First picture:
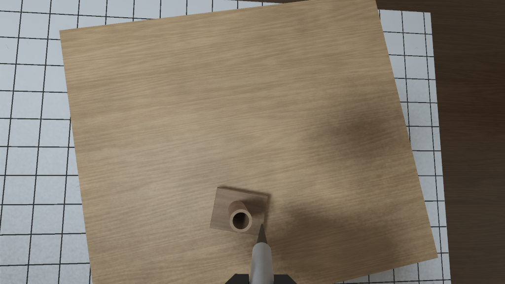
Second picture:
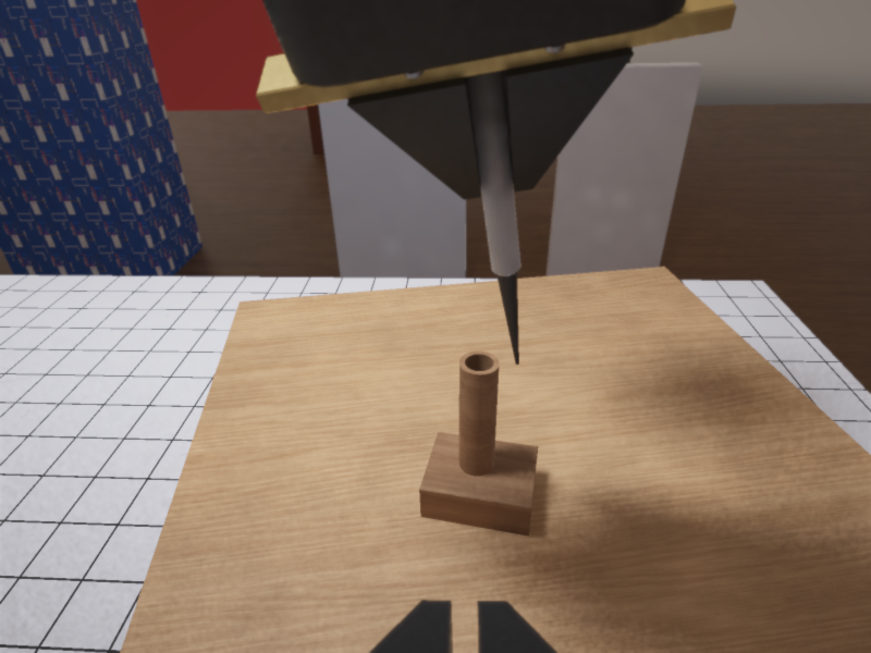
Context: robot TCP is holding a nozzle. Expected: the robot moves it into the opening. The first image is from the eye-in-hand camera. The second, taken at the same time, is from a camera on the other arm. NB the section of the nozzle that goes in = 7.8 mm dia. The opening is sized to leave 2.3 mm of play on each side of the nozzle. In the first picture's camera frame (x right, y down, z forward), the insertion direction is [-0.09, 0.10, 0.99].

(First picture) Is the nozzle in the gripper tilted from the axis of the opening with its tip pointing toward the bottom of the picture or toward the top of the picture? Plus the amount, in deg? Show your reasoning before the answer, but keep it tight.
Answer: Tip at (262, 224)
50 mm back along its center line: (261, 253)
If it were straight, that would be at (275, 243)
The difference has a component of 10.6 px toward the bottom of the picture
At about 1.91 px/mm, that's 10.6 / 1.91 = 5.5 mm
Its rear end leans asin(5.5 / 50) = 6° that way, so its tip points toward the top of the picture
Answer: Up, 6°
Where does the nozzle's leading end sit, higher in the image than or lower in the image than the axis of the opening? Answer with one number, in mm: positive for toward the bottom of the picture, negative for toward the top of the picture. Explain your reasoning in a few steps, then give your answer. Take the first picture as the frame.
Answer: Tip at (262, 224), opening at (240, 220)
Gap along the axis ≈ 1.8 mm
Pushed straight in, it lands at (261, 224)
Its miss has a component of 3.8 px toward the bottom of the picture
Scale that way ≈ 1.38 px/mm
Offset = 3.8 / 1.38 = 2.8 mm
Answer: 2.8
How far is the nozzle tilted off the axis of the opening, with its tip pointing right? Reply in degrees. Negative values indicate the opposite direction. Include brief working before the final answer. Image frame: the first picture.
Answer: Tip at (262, 224)
50 mm back along its center line: (261, 253)
If it were straight, that would be at (275, 243)
The difference has a component of 13.6 px left
At about 1.82 px/mm, that's 13.6 / 1.82 = 7.5 mm
Its rear end leans asin(7.5 / 50) = 9° that way, so its tip points right
Answer: 9
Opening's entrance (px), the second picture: (479, 362)
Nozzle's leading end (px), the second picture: (517, 363)
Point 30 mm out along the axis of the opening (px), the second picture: (480, 300)
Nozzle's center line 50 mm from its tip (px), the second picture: (505, 261)
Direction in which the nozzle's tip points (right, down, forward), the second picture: [0.18, 0.77, 0.61]
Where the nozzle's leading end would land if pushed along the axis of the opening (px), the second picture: (517, 366)
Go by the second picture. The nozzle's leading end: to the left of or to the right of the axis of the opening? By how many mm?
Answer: Right, 15.7 mm
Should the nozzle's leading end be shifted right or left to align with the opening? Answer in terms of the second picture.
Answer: Left
